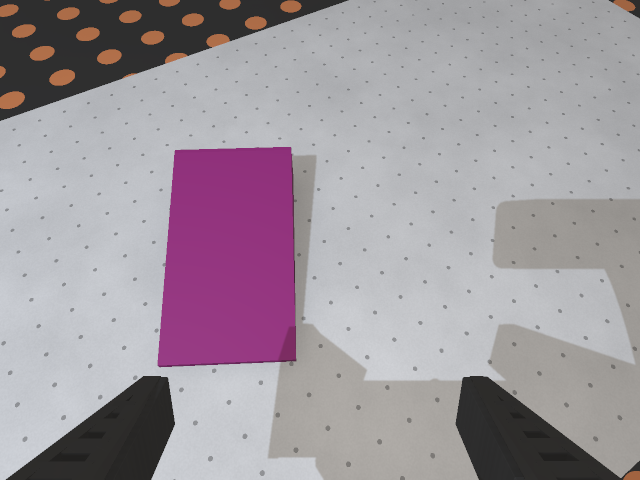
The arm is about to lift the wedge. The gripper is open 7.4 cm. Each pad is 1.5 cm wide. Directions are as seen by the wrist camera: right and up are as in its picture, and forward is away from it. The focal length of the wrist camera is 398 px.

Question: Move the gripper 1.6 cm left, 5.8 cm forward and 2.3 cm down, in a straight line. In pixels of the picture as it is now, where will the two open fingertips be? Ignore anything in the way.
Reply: [186, 399] and [369, 399]

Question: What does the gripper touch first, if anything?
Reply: The table
